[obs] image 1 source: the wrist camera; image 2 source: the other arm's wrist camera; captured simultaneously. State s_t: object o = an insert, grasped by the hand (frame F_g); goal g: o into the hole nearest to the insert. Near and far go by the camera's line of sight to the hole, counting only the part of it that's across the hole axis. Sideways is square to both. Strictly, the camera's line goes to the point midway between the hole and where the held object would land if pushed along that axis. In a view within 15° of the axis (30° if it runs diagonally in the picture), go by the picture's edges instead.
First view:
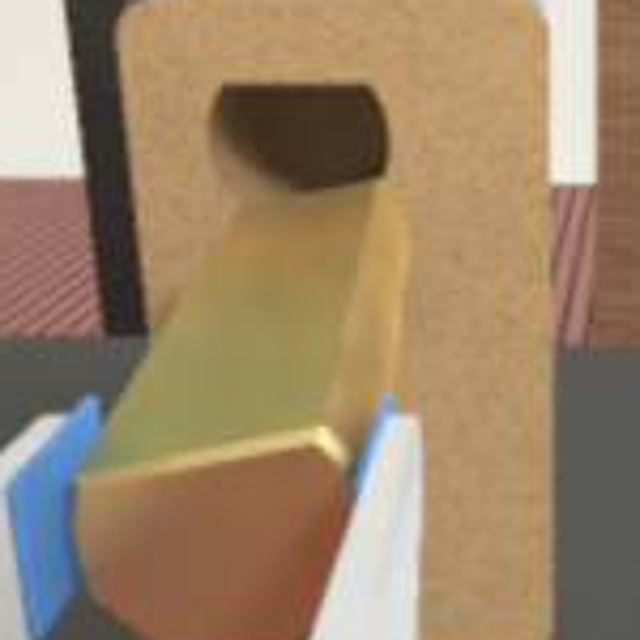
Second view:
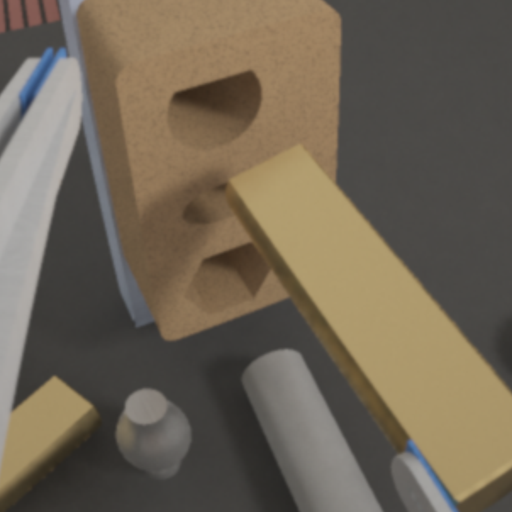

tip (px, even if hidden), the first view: (321, 239)
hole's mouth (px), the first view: (299, 140)
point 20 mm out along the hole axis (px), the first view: (287, 159)
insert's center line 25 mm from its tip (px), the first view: (308, 276)
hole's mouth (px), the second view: (215, 107)
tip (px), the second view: (268, 178)
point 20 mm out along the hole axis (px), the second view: (239, 139)
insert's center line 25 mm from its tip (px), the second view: (304, 226)
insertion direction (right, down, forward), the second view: [-0.40, -0.49, 0.77]
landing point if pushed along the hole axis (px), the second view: (233, 132)
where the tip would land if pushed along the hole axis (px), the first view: (334, 207)
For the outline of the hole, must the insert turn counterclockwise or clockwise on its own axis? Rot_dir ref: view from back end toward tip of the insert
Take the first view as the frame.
clockwise
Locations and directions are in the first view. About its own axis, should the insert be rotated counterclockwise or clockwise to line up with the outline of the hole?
clockwise
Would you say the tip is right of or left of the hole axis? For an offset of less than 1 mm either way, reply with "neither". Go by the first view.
right
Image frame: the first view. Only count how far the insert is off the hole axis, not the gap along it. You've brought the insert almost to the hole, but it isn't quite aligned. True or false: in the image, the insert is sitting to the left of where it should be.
False
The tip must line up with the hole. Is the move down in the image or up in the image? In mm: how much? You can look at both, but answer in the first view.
13.2 mm up
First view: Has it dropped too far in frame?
Yes
